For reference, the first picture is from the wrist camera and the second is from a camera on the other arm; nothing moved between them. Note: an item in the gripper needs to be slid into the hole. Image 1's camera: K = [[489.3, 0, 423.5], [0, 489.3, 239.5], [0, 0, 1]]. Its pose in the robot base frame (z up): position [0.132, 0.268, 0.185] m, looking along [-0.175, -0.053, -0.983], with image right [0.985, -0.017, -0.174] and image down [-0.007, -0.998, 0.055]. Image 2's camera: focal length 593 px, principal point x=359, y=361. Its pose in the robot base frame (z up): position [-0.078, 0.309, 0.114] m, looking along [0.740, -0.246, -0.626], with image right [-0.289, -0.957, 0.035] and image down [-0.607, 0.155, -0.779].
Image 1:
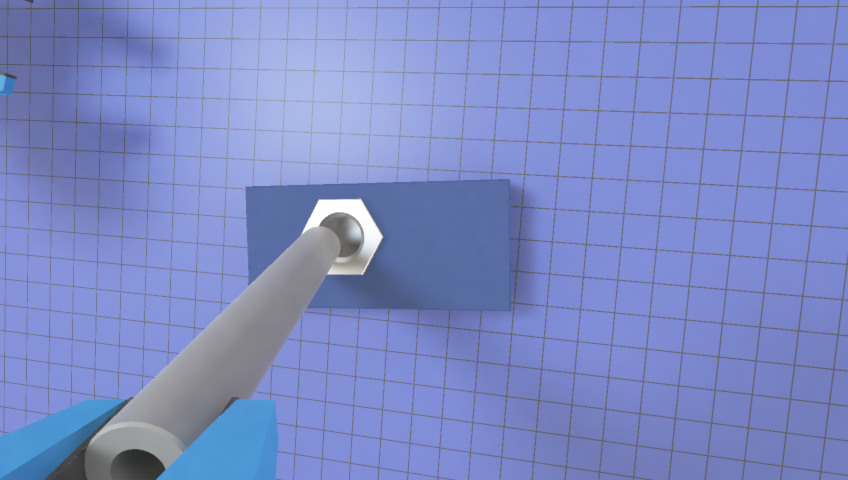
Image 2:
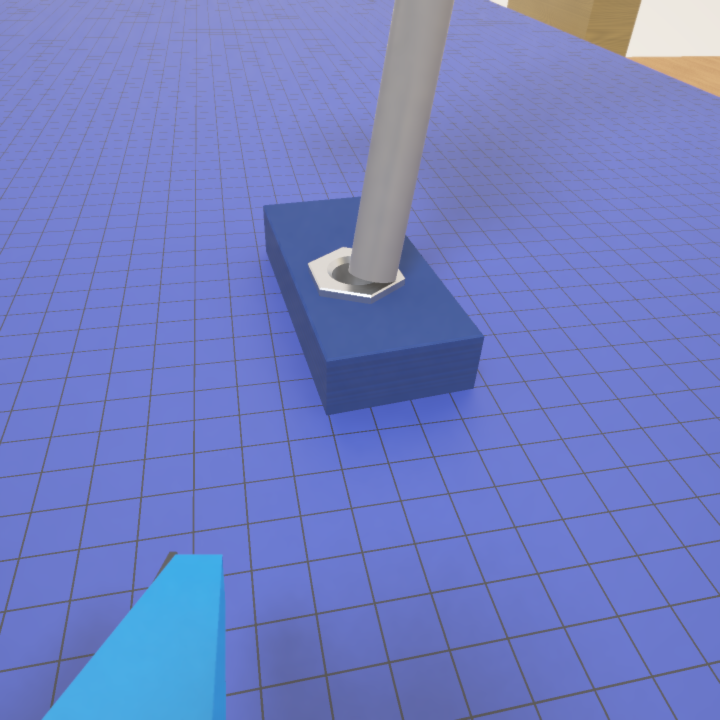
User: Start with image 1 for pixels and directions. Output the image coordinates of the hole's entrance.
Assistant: x=340, y=237

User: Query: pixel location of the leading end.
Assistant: x=319, y=246

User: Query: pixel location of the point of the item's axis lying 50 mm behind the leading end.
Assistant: x=278, y=298

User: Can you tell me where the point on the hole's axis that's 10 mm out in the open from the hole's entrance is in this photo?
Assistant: x=329, y=238

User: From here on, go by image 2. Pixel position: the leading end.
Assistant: x=372, y=274

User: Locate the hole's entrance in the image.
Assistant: x=355, y=269

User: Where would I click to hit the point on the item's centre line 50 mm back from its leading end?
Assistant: x=407, y=91

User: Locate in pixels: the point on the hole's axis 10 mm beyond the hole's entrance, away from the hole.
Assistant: x=357, y=240

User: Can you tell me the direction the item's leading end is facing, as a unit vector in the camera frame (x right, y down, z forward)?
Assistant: [-0.17, 0.88, 0.43]

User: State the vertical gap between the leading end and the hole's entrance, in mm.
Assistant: 1.9 mm

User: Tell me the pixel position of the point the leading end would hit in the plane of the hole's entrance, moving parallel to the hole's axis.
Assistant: x=372, y=279

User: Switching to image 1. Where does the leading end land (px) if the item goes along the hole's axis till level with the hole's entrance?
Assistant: x=321, y=245

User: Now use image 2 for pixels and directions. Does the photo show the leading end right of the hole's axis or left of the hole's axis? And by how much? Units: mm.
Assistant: Right, 5.0 mm

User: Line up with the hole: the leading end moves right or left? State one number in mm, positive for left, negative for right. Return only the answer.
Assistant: 5.0

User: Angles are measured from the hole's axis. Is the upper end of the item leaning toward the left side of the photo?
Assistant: No

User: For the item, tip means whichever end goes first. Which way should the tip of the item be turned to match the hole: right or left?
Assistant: Right

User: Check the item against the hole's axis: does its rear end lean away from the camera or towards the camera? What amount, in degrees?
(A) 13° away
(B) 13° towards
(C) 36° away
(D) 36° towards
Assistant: A

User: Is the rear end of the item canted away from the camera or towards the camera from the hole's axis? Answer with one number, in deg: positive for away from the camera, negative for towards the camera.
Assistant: 13

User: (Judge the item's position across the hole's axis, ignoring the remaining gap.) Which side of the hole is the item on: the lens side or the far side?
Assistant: the lens side

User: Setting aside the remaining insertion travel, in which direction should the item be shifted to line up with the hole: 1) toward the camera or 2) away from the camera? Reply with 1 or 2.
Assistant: 2
